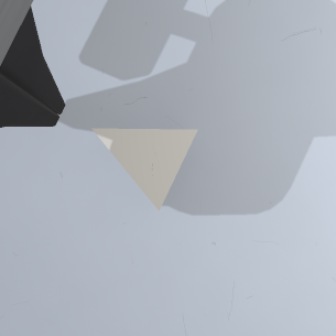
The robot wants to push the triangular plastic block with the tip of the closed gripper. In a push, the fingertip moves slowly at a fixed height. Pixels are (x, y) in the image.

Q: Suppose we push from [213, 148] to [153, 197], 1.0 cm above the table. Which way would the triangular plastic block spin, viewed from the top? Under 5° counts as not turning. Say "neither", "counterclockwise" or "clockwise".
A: clockwise
